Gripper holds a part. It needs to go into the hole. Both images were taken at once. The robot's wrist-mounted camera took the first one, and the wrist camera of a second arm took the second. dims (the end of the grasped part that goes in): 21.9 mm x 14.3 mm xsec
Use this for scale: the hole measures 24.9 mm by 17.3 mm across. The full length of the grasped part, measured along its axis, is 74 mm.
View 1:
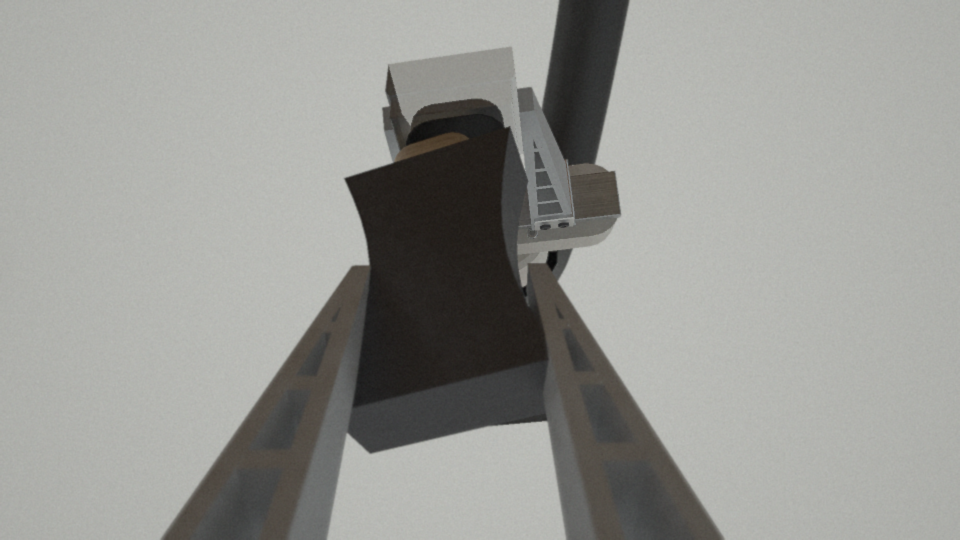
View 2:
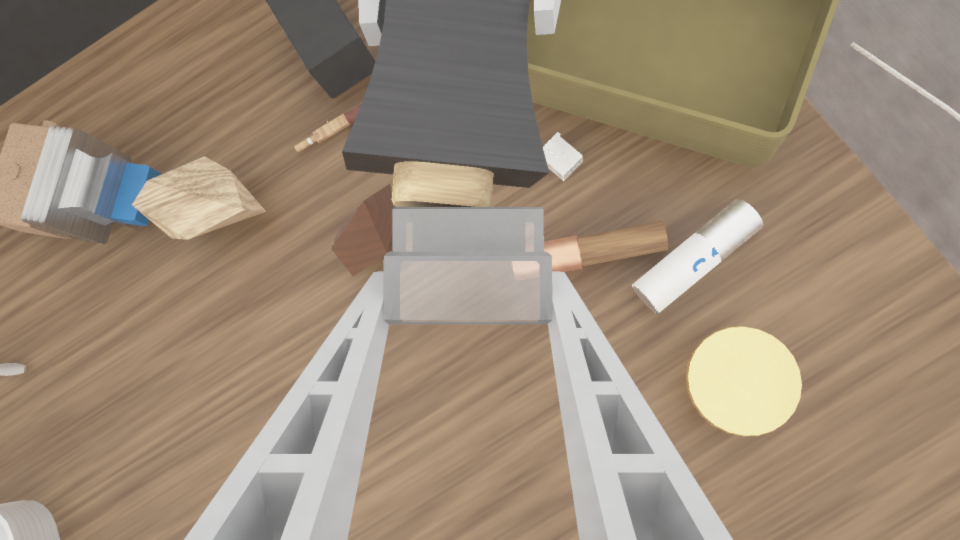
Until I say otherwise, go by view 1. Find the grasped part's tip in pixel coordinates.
(436, 158)
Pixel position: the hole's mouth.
(458, 147)
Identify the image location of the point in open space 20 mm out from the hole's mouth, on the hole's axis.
(458, 199)
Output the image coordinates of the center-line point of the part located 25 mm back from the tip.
(441, 225)
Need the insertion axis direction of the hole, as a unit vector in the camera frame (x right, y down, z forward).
[-0.03, -0.76, 0.65]
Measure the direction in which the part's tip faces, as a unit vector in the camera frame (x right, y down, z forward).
[-0.10, -0.75, 0.65]
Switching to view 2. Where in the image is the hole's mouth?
(469, 215)
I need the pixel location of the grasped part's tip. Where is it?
(441, 208)
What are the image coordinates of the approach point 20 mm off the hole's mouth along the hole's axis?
(469, 127)
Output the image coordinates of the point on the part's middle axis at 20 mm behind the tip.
(447, 119)
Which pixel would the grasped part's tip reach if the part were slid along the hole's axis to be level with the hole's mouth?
(441, 214)
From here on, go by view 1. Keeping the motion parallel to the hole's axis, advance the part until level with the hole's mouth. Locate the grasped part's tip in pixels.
(436, 155)
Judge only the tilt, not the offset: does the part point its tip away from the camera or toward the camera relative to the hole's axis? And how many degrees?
Away, 0.5°
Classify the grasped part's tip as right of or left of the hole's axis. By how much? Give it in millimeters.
Left, 5.7 mm
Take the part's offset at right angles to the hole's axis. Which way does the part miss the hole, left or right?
left
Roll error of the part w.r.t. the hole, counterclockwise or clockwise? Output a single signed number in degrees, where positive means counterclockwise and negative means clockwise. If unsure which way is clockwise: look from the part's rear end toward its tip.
9.1
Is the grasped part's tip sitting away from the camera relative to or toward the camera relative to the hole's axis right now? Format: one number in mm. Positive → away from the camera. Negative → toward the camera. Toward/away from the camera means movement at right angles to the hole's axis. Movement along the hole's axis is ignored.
2.8
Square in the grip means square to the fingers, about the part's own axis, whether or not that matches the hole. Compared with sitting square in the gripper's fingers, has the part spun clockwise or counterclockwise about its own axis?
Counterclockwise
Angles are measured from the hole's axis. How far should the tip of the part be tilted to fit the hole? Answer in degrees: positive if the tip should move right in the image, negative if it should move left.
+3.9°
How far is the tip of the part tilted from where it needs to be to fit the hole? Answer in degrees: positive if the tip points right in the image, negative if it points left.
-3.9°
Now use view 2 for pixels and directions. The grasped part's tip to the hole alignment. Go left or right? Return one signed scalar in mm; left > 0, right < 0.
-6.2
